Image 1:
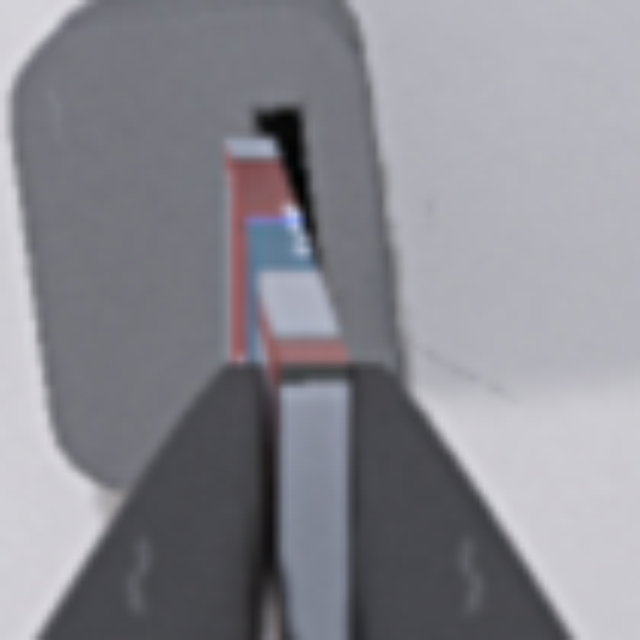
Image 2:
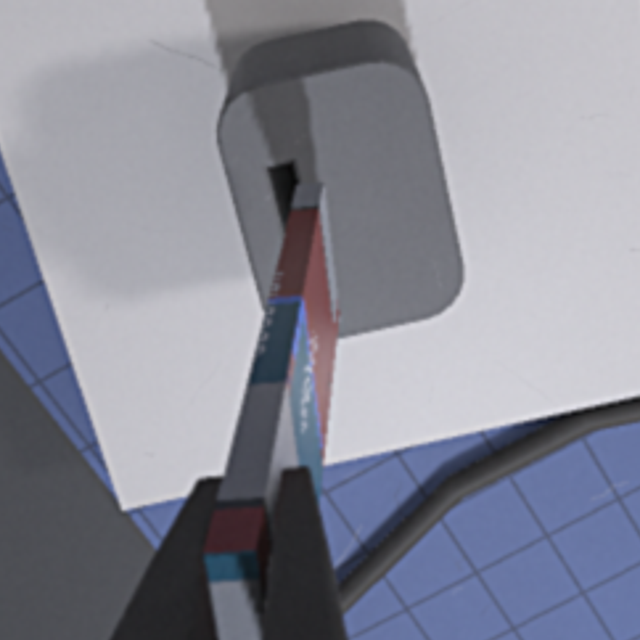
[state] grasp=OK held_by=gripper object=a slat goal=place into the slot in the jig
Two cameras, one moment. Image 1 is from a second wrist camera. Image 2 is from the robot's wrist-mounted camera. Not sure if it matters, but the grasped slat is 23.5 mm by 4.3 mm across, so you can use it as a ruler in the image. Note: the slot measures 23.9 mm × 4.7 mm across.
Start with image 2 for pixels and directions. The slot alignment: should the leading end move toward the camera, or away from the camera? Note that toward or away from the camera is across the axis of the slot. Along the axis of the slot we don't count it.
Away
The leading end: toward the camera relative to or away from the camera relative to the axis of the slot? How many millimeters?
Toward, 1 mm
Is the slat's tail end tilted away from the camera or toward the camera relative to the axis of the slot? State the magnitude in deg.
Away, 1°
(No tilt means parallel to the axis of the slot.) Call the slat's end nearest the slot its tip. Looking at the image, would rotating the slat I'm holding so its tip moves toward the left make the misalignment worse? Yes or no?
No
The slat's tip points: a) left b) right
b
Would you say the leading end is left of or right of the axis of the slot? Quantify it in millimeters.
Right, 4 mm
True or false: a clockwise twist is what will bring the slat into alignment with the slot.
False
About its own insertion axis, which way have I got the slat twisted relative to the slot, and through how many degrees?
Clockwise, through 7 degrees.
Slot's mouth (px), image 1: (292, 225)
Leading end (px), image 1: (249, 258)
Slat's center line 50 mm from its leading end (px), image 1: (278, 390)
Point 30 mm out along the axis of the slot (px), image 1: (288, 291)
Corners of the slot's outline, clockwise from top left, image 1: (255, 113), (302, 108), (329, 336), (283, 341)
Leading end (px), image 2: (319, 251)
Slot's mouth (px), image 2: (296, 229)
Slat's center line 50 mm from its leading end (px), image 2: (290, 420)
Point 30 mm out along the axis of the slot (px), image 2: (293, 304)
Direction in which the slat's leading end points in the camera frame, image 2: [0.01, -0.30, 0.95]
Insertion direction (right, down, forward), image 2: [-0.06, -0.29, 0.96]
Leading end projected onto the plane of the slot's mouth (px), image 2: (318, 223)
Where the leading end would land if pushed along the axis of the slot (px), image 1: (253, 232)
